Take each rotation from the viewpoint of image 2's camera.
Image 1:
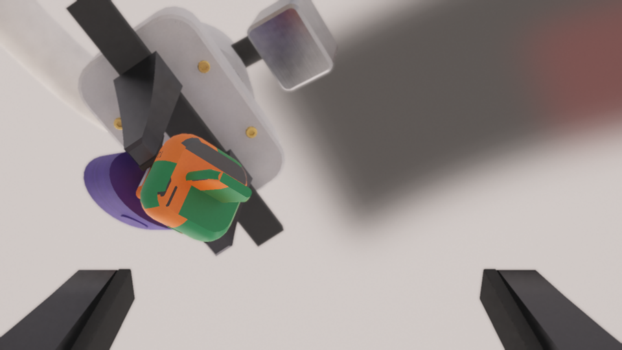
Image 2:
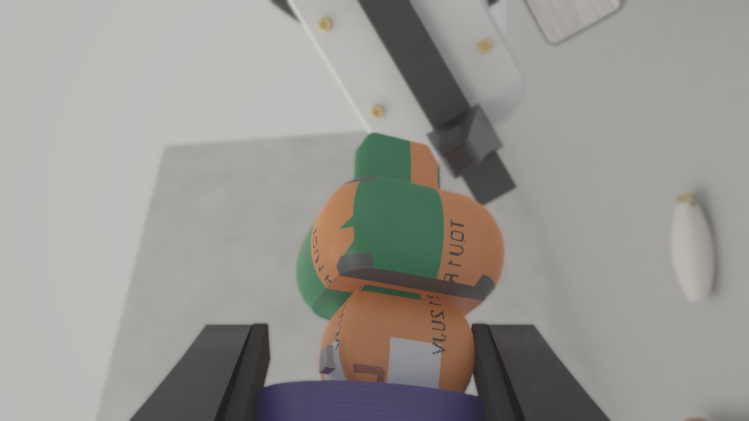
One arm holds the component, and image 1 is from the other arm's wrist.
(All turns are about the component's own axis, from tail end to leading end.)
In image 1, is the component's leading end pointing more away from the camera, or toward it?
Toward
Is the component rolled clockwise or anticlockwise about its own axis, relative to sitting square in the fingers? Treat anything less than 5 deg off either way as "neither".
Clockwise
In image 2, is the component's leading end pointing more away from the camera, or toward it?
Away
